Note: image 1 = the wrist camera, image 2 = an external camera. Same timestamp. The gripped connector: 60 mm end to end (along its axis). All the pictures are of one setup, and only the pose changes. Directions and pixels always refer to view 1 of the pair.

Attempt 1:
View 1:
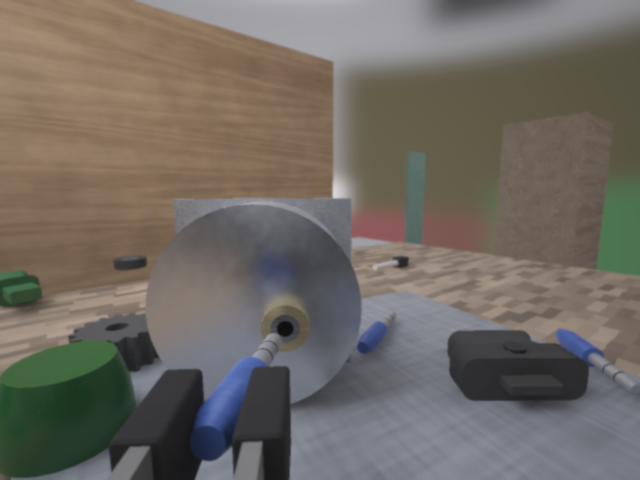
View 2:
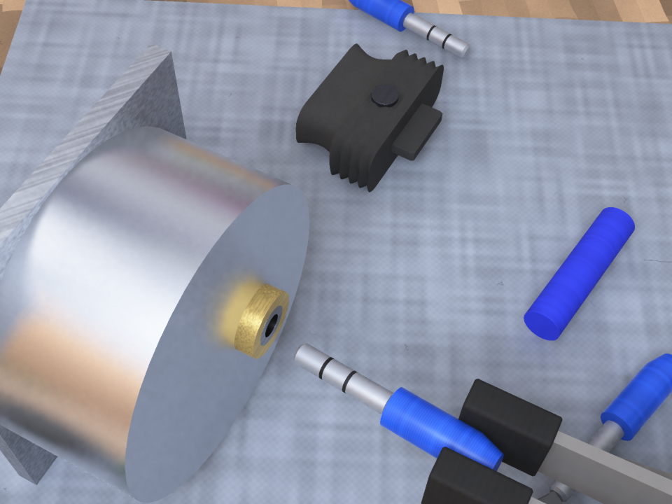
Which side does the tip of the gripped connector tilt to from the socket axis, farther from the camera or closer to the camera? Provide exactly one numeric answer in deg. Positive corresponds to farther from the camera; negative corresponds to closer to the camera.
+5
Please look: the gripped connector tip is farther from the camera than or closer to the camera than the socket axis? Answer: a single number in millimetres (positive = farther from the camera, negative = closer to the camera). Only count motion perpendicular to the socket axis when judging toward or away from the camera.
+0.7
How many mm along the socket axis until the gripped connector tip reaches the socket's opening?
10.5 mm

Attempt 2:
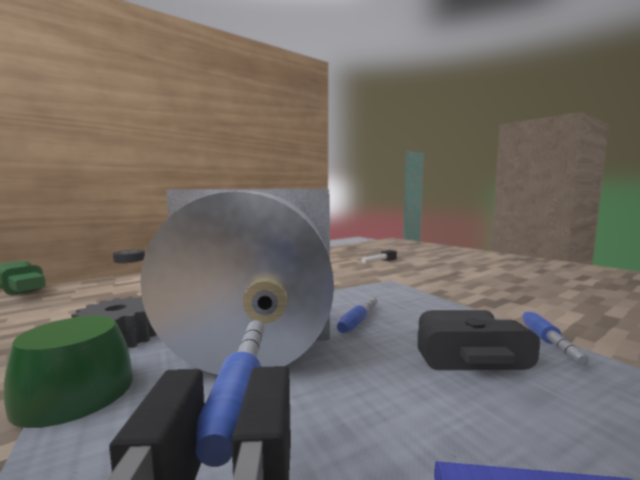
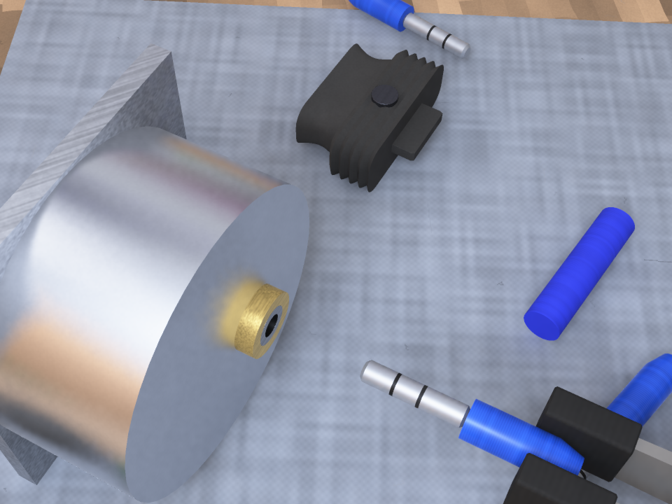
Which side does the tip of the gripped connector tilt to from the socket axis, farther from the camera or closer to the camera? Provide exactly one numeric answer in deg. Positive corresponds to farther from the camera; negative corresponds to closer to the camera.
0
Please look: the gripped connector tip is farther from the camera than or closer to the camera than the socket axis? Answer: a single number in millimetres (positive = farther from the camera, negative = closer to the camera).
0.0
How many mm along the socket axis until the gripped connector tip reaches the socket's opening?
28.3 mm
